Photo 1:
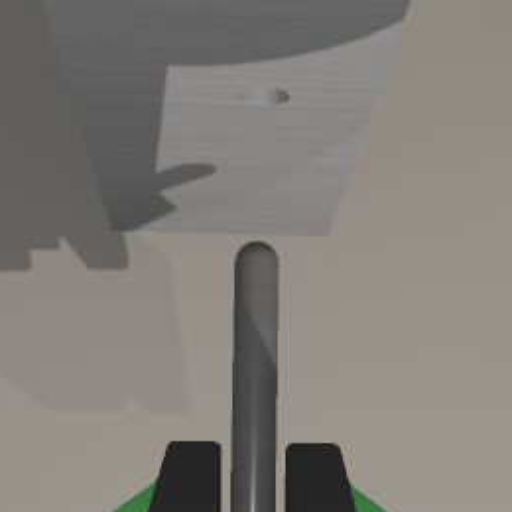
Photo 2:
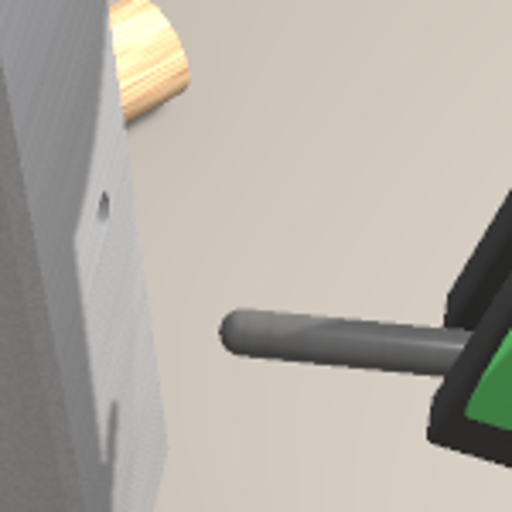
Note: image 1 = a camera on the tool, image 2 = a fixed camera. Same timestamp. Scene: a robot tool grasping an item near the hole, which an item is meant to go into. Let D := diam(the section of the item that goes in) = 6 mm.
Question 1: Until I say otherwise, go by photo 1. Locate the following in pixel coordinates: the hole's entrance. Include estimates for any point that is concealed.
(263, 96)
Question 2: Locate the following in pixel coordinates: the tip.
(257, 242)
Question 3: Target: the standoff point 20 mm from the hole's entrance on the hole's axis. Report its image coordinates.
(260, 260)
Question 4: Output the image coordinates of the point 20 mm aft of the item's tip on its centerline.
(254, 390)
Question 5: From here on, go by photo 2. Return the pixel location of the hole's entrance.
(102, 217)
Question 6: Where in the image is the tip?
(220, 330)
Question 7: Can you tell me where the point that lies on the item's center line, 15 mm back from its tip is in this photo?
(340, 342)
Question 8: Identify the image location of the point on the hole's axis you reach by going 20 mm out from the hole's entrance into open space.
(269, 232)
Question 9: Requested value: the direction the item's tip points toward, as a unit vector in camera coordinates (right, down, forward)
[-0.97, -0.09, 0.21]
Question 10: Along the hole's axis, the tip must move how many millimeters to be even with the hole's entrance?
12.9 mm
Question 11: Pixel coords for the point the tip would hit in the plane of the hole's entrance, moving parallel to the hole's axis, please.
(118, 319)
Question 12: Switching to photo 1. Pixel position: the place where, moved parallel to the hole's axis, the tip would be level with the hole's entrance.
(258, 148)
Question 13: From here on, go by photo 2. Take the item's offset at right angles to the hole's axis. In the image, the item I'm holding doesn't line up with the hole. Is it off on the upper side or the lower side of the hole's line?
lower
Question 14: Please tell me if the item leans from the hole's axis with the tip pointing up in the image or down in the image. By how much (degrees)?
0°
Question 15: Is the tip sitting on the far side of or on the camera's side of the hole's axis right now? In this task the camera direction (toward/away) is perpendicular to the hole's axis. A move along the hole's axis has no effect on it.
Far side
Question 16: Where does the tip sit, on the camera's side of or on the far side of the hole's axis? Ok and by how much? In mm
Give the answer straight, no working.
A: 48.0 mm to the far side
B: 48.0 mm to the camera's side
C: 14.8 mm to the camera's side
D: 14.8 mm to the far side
D
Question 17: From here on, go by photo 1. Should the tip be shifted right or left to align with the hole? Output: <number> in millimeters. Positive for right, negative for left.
+0.5
